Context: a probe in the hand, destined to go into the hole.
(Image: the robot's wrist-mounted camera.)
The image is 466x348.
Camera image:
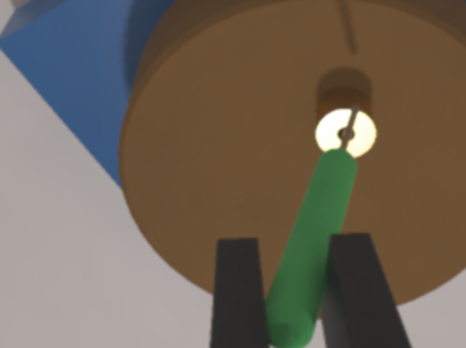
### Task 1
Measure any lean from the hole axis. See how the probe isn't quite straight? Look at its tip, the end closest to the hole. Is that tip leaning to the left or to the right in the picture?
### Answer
Right
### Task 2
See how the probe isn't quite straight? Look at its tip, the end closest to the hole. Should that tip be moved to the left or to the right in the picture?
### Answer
Left
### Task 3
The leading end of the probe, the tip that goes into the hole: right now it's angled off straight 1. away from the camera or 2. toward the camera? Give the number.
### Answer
1
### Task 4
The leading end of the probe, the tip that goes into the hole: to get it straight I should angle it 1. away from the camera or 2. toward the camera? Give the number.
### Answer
2
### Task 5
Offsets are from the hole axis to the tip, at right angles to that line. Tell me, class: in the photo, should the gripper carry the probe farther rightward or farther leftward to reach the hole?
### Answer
It should carry it farther leftward.
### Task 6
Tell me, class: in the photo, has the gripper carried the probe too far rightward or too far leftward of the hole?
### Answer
It has carried it too far rightward.
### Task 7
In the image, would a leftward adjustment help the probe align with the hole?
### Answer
Yes
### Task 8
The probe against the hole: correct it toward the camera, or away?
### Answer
away
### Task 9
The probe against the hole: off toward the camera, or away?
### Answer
toward the camera
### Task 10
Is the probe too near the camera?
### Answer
Yes
